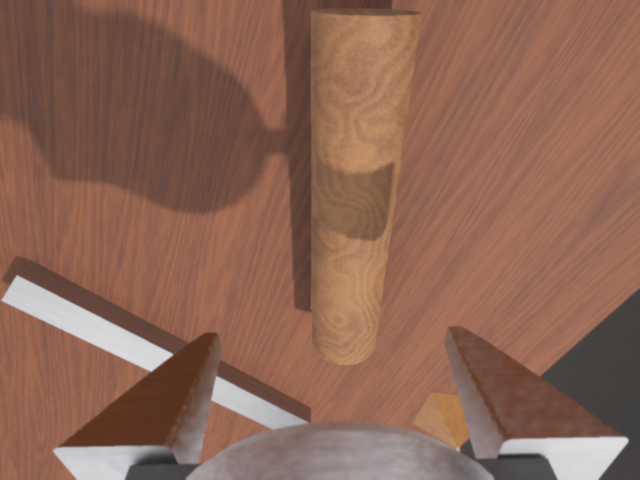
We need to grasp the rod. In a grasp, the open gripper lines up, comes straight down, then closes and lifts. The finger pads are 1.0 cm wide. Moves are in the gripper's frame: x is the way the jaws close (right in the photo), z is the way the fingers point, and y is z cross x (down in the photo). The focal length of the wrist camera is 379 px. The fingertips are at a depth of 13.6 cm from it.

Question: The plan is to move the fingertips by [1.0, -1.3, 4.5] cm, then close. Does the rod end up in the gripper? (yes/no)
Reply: no

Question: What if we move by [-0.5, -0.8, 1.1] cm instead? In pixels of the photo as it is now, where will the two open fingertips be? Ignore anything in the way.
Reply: [208, 301] and [426, 295]

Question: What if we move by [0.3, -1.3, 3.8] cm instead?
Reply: [241, 248] and [433, 242]

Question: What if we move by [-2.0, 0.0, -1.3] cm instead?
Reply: [151, 373] and [394, 368]

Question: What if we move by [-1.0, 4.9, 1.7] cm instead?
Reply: [227, 383] and [399, 379]
